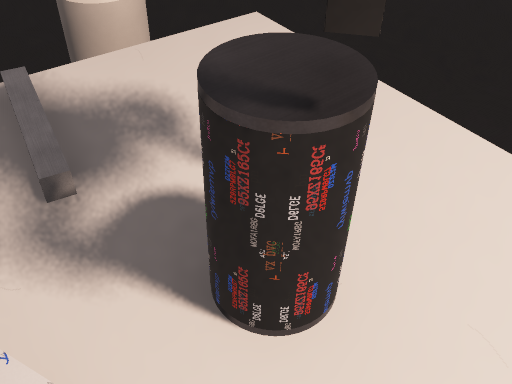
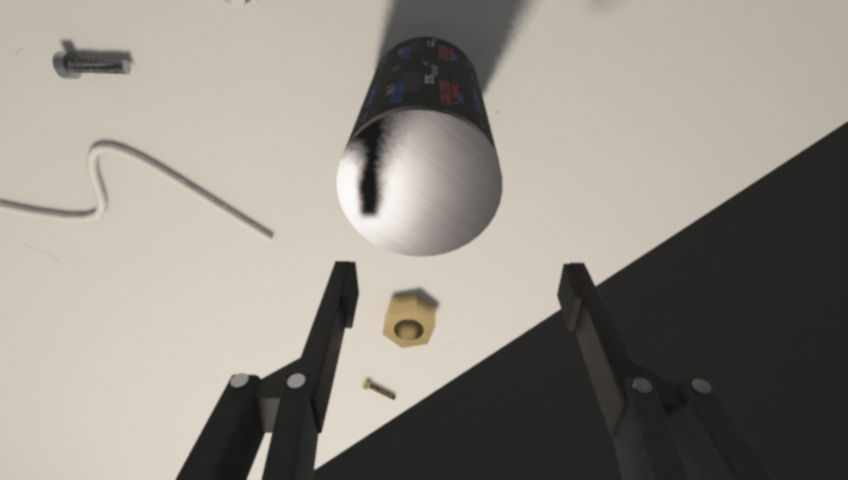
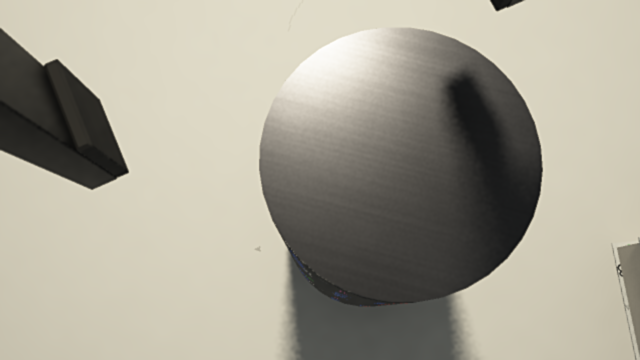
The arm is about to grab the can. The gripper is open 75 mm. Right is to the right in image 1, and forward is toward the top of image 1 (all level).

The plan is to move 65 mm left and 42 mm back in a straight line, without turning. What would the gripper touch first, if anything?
Nothing
